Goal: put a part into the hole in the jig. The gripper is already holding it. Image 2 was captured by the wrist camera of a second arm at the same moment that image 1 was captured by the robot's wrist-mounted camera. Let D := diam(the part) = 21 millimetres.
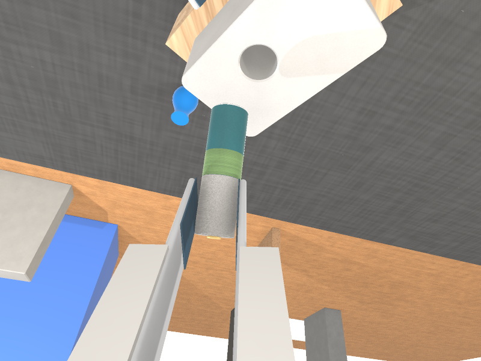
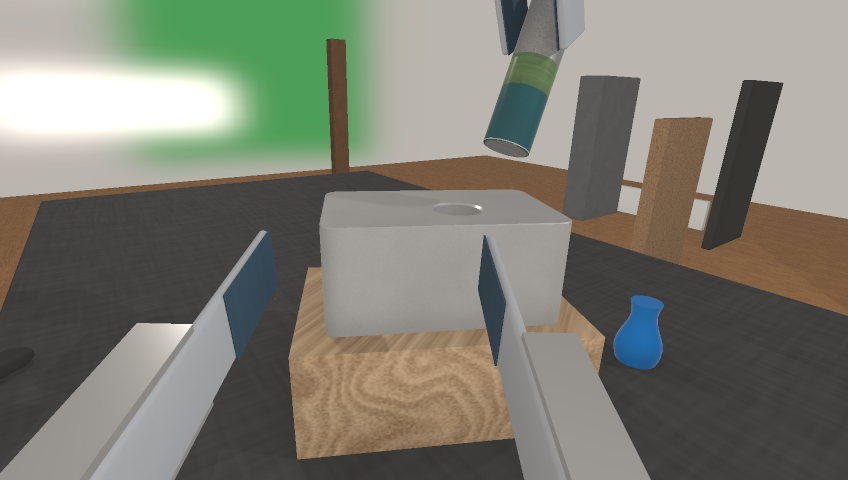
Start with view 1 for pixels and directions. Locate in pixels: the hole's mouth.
(258, 64)
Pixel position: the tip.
(230, 111)
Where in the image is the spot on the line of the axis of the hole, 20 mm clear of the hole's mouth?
(257, 83)
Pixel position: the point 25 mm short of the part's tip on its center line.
(224, 153)
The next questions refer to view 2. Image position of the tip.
(505, 149)
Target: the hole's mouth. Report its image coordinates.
(457, 208)
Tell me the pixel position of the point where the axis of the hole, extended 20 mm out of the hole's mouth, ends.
(459, 164)
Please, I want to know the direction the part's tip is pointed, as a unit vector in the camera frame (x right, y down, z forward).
[-0.32, 0.95, -0.01]
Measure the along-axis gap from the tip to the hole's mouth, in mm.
27
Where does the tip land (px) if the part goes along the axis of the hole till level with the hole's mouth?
(500, 208)
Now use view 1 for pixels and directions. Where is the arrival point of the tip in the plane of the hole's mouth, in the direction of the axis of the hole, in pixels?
(233, 84)
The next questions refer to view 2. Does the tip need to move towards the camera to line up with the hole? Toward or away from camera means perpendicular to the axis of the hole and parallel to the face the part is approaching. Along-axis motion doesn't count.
yes
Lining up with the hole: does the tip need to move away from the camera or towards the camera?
towards
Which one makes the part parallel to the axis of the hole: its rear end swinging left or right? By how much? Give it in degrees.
15° left
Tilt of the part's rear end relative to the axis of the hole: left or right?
right
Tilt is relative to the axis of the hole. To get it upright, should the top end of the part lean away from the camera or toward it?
toward
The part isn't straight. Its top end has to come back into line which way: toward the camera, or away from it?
toward
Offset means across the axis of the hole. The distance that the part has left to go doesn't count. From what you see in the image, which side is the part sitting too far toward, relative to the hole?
The right
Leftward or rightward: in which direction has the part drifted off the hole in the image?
Rightward
